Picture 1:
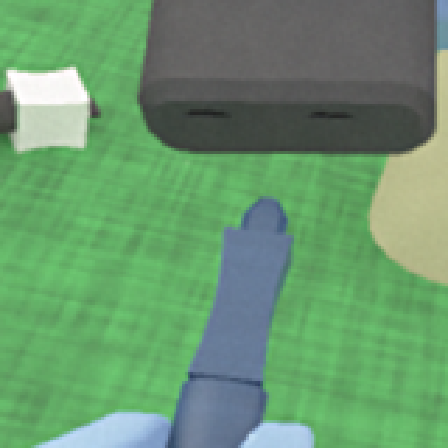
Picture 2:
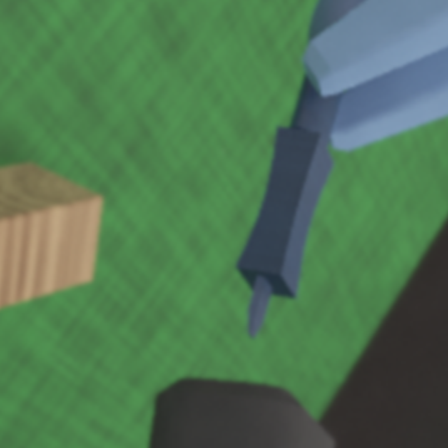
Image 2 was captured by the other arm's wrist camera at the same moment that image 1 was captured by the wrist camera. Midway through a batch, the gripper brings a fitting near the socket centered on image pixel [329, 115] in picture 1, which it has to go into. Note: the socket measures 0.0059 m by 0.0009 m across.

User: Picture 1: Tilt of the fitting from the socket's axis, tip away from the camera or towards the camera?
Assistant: Away

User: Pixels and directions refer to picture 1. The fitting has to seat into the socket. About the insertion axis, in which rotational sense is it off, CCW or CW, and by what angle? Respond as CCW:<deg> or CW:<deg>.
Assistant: CW:6

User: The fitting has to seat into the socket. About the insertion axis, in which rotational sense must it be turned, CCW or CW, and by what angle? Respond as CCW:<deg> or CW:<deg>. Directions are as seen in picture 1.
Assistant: CCW:6
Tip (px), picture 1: [269, 198]
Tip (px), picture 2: [251, 336]

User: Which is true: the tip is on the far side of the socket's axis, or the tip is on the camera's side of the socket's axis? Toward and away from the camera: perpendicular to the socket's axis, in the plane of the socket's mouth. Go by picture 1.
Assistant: Far side

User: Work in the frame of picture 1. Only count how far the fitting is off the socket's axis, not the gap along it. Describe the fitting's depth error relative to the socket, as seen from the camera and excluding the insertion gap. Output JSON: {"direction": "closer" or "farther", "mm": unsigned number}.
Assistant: {"direction": "farther", "mm": 5.8}
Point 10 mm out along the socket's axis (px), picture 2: [287, 311]
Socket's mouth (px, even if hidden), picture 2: [276, 400]
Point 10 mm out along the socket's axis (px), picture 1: [325, 188]
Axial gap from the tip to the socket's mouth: 8.3 mm
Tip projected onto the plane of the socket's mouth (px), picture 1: [274, 138]
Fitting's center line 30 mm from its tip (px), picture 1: [215, 431]
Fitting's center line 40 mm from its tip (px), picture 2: [336, 42]

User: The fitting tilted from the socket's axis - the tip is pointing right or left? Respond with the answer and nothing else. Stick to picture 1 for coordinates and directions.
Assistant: Right

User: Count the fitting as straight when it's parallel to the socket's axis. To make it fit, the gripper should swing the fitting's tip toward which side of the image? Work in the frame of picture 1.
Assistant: Left
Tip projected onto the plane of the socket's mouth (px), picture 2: [242, 407]

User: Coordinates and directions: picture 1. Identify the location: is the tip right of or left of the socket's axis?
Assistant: Left

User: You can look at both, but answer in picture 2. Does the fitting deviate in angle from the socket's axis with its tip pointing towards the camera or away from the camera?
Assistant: Towards

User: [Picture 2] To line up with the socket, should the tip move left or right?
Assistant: Right

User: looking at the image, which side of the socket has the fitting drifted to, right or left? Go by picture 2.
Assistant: left
